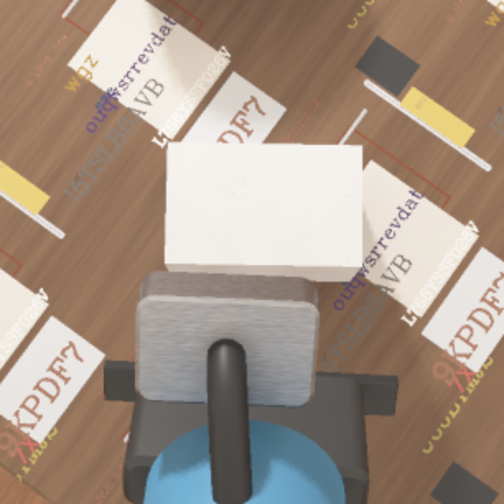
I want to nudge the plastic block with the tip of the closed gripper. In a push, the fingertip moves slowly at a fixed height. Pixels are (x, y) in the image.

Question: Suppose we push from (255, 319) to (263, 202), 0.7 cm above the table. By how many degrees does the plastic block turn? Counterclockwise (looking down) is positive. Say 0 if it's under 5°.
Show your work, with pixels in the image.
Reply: In the image, it goes mostly up.
The center of mass is at (263, 215). Projected to the push's height, it's at (262, 223).
The push's line passes through the center of mass.
Pushing up, through the center of mass, slides it with almost no turn.
Answer: 0
